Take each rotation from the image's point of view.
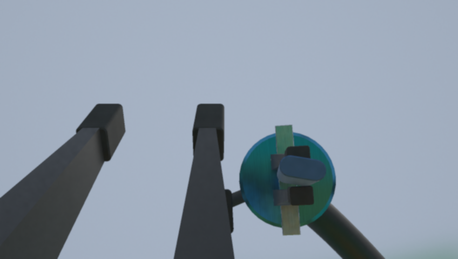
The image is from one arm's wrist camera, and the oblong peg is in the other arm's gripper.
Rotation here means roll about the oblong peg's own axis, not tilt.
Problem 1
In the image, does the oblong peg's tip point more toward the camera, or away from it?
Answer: Toward
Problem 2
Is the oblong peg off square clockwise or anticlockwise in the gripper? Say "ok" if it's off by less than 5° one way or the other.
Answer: Clockwise
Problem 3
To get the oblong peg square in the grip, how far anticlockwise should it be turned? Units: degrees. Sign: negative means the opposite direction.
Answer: 12.7
